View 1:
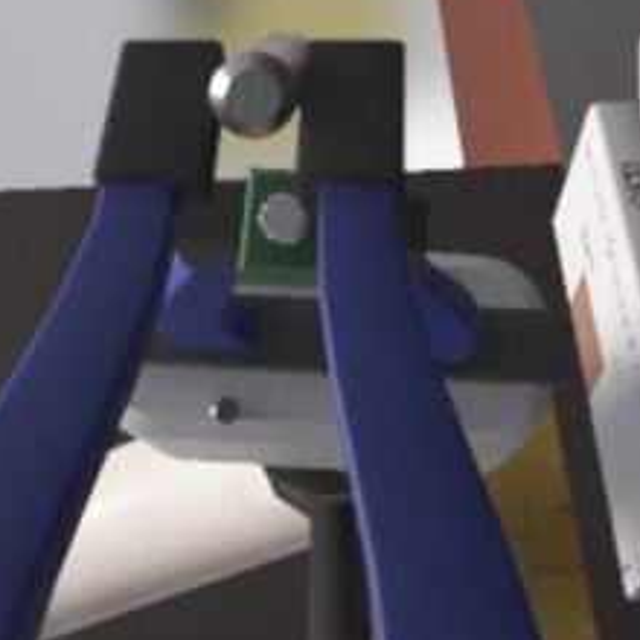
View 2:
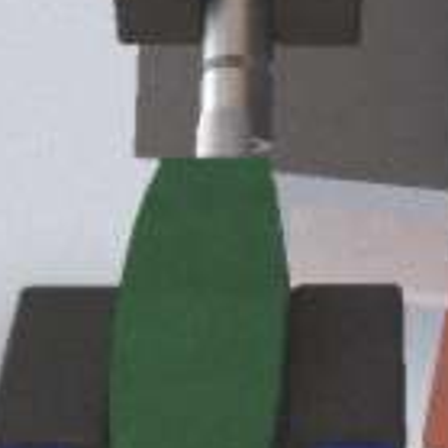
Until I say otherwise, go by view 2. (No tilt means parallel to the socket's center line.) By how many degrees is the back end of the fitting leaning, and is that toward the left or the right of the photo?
2°, toward the left.
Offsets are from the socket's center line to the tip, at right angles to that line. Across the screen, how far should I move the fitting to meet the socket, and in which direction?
1.2 mm to the right
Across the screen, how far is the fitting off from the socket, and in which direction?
1.2 mm to the left
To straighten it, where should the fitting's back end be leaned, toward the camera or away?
It should be leaned away from the camera.
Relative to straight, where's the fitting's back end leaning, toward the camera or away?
It's leaning toward the camera.
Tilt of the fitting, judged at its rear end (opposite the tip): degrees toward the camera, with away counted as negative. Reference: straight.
18°
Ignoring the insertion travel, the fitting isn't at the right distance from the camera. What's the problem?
It's too close to the camera.
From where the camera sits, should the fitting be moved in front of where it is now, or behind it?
behind
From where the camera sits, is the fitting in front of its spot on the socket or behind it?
in front
